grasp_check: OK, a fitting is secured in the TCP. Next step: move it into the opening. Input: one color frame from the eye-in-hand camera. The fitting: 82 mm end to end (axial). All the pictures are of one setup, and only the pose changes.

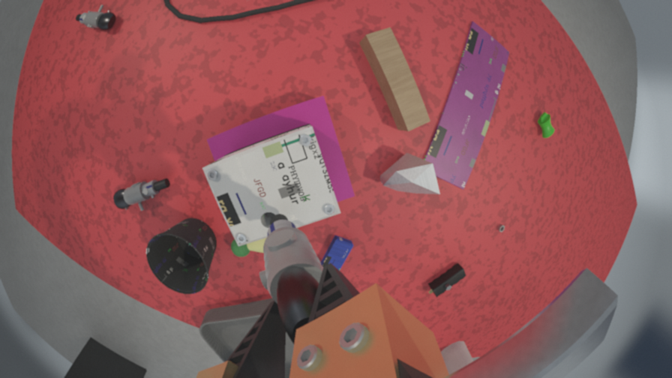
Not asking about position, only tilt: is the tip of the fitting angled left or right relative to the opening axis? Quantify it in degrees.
9° left

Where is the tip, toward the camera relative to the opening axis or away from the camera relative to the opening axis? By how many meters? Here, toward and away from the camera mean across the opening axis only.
0.0036 m toward

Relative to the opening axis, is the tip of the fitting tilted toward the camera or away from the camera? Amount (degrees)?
6° away

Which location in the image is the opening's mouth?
[269, 220]

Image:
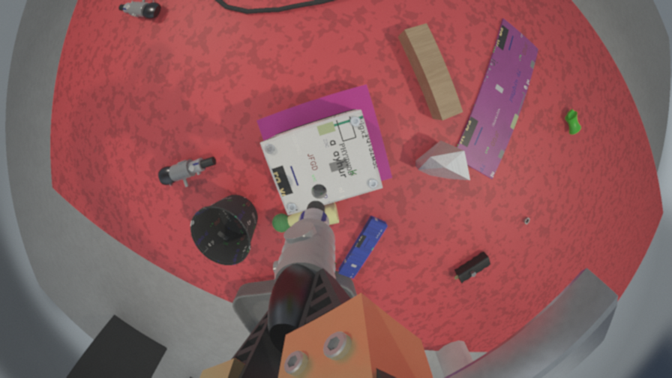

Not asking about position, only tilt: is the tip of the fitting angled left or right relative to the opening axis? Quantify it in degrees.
0°

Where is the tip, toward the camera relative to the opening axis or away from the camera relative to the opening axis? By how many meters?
0.0000 m

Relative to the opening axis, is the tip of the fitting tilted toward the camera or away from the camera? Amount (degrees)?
0°

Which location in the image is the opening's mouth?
[319, 191]

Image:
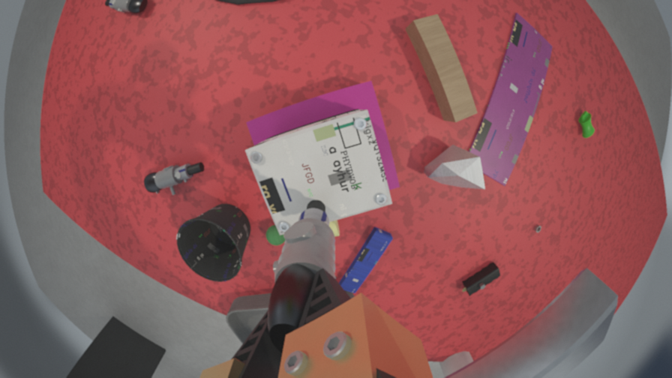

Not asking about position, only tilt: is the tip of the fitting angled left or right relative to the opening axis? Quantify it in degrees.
0°

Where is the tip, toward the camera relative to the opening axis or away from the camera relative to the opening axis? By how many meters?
0.0000 m

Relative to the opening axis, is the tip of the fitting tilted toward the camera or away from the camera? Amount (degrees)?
0°

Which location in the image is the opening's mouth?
[316, 208]

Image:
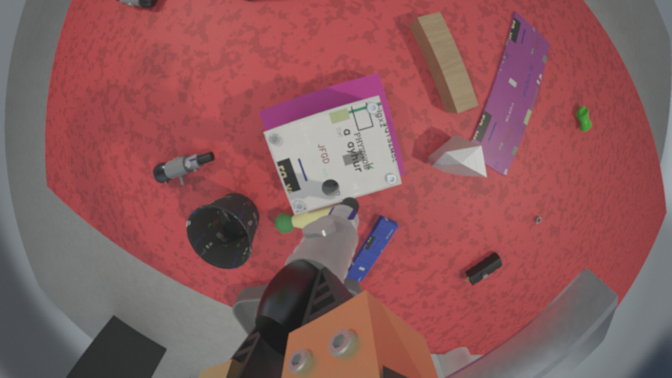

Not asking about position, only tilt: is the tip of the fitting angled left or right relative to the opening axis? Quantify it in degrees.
15° right

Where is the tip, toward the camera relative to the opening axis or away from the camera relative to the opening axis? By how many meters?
0.0060 m away

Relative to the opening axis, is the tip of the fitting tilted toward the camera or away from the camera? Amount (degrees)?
0°

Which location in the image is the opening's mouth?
[330, 187]

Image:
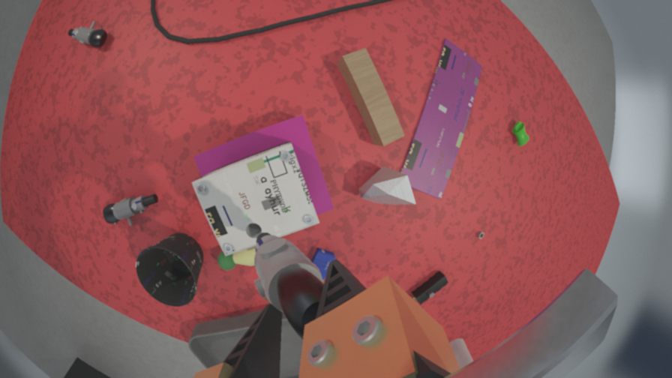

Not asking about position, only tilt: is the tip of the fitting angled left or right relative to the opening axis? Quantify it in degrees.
11° left

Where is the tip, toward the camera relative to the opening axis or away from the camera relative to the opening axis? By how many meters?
0.0032 m toward

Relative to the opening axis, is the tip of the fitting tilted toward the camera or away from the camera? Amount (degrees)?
12° away

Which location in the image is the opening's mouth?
[253, 230]
